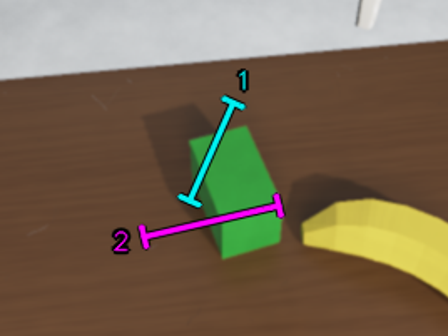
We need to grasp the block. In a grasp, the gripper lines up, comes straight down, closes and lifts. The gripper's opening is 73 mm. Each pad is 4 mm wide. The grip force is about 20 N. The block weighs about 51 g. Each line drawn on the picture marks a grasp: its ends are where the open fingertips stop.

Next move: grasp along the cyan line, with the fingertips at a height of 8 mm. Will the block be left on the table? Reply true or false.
true
